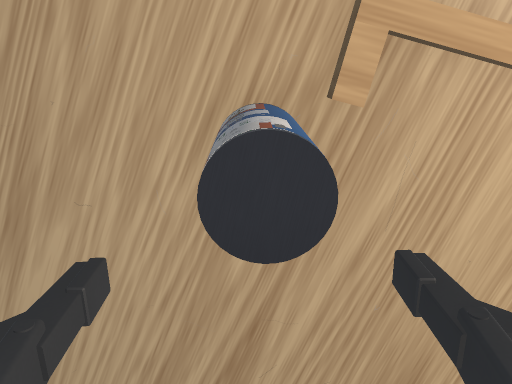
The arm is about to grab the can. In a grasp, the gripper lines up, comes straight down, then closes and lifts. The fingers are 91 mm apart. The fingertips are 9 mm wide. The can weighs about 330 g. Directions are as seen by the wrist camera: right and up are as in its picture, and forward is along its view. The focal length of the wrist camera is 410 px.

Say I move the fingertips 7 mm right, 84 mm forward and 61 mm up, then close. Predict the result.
It slips out as the fingers close.
